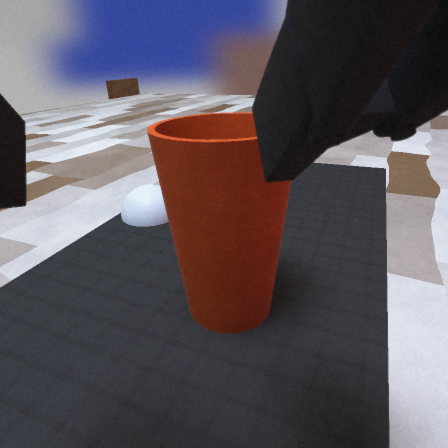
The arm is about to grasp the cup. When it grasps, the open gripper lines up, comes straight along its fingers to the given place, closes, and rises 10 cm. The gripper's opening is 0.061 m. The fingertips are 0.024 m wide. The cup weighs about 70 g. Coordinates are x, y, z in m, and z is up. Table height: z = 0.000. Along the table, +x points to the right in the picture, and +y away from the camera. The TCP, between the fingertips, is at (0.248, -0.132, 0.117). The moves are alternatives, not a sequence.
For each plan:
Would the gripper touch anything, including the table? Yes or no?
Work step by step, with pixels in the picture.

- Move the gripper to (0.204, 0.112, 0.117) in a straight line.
Path of the gripper's tip: (147, 152) to (154, 85)
Height above the table: 0.117 m to 0.117 m
After 0.040 m, a finger hits the cup at (237, 141).
Answer: Yes

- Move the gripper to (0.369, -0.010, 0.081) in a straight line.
Path of the gripper's tip: (147, 152) to (384, 150)
Height above the table: 0.117 m to 0.081 m
After 0.061 m, a finger hits the cup at (201, 141).
Answer: Yes

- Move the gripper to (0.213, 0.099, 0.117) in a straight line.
Path of the gripper's tip: (147, 152) to (161, 86)
Height above the table: 0.117 m to 0.117 m
After 0.040 m, a finger hits the cup at (237, 140).
Answer: Yes
